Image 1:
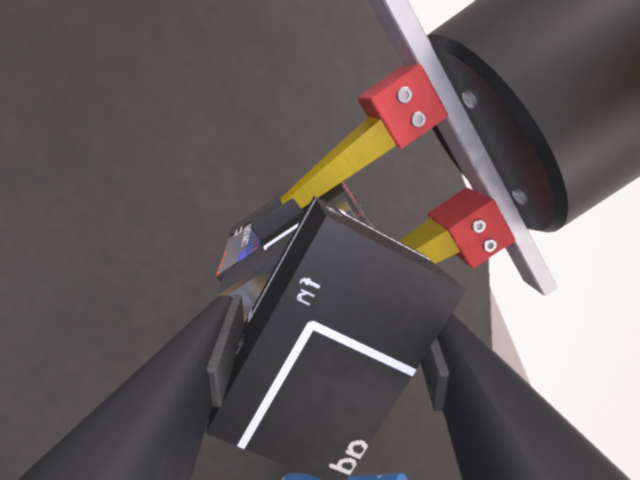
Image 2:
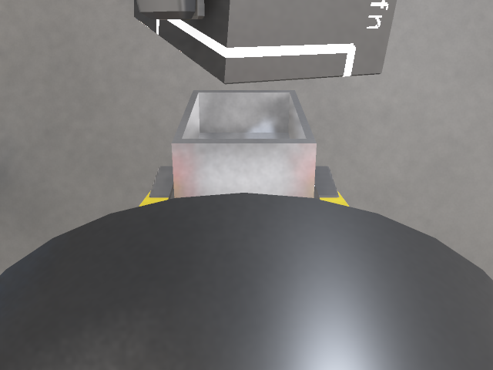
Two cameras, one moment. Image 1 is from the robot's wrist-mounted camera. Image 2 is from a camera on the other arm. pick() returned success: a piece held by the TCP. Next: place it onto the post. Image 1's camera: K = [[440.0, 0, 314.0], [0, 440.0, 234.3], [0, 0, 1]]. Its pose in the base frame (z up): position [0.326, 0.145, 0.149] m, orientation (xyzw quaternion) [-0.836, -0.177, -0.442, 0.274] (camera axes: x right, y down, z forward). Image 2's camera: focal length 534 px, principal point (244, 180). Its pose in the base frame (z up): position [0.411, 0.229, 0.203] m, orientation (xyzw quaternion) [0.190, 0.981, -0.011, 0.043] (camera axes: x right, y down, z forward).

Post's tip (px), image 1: (308, 288)
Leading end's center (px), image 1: (320, 310)
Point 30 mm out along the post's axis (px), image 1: (314, 350)
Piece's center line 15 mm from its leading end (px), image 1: (328, 337)
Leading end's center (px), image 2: (243, 43)
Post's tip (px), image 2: (244, 112)
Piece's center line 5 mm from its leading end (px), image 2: (245, 18)
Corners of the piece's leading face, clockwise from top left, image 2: (134, 18), (255, 17), (381, 74), (224, 85)
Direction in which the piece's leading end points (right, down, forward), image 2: [-0.09, 0.88, 0.46]
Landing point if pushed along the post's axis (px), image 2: (243, 115)
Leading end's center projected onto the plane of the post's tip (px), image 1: (316, 283)
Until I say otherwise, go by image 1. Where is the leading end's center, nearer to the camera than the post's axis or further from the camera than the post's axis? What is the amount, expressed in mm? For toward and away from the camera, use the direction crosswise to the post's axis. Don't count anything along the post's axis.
1.3 mm nearer
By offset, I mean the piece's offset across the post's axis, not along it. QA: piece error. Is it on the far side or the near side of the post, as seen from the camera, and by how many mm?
Near side, 1.3 mm
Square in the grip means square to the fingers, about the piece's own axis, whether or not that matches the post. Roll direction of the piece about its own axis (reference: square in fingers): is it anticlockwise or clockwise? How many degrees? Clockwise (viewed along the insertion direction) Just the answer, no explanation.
28.8° clockwise
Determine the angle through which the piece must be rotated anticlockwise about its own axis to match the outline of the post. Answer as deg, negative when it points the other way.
-26.6
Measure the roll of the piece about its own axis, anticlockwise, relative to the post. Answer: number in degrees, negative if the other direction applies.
26.6
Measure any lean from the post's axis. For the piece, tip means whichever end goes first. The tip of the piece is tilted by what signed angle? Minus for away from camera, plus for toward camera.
-7.0°
